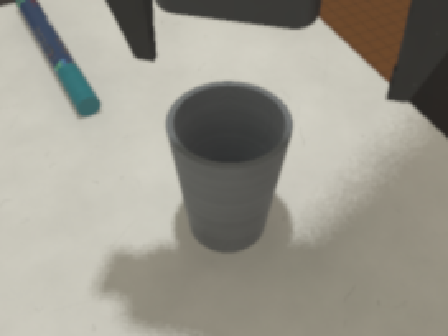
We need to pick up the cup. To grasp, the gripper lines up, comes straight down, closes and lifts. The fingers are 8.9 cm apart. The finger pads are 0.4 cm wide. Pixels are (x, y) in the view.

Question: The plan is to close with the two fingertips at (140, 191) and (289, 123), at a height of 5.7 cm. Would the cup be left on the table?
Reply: No.
